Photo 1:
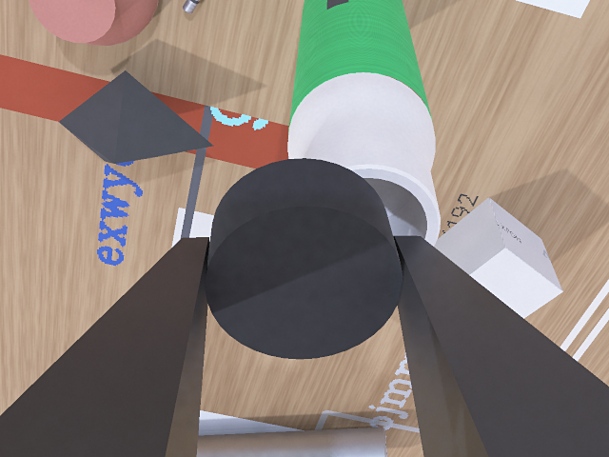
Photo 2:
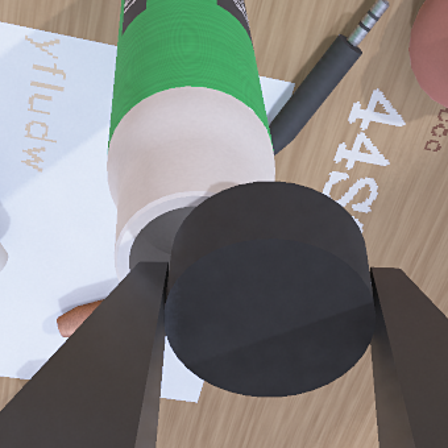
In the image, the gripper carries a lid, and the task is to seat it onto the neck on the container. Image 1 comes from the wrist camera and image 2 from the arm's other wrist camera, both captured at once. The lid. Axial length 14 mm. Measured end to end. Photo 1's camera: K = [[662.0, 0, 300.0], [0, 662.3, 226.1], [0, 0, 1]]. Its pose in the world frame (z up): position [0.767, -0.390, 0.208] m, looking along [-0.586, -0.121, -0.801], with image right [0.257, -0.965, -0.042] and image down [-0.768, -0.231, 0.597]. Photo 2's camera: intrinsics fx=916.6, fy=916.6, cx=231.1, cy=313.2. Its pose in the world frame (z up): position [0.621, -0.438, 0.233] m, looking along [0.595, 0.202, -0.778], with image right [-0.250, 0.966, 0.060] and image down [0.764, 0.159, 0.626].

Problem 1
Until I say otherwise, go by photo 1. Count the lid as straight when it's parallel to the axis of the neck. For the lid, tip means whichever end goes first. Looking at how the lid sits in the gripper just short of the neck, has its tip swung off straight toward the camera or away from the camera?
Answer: Its tip has swung 2° away from the camera.
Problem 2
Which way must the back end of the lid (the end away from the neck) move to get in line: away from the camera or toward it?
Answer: Away from the camera
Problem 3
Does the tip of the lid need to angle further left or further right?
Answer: Further right
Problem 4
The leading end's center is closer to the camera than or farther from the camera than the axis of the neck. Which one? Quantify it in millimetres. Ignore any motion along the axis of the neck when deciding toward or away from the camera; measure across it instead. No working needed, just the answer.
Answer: Farther, 0.3 mm
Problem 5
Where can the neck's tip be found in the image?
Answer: (366, 229)
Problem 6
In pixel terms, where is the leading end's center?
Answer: (300, 235)
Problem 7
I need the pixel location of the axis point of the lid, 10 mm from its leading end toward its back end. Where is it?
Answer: (303, 271)
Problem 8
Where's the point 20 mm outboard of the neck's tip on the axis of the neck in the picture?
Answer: (370, 309)
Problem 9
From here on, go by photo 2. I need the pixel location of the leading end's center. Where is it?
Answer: (268, 262)
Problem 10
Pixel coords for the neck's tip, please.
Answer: (196, 263)
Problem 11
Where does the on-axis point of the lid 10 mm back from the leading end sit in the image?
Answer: (269, 304)
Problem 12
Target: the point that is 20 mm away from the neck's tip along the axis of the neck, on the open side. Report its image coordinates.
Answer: (200, 345)
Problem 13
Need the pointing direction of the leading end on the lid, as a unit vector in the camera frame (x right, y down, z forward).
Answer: [0.02, -0.66, 0.75]
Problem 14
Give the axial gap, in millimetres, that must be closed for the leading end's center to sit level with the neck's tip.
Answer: 1.5 mm
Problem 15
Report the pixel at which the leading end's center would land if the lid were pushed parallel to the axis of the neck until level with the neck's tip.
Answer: (267, 257)
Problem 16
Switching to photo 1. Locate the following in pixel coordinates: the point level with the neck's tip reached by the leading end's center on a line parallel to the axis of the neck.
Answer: (300, 230)
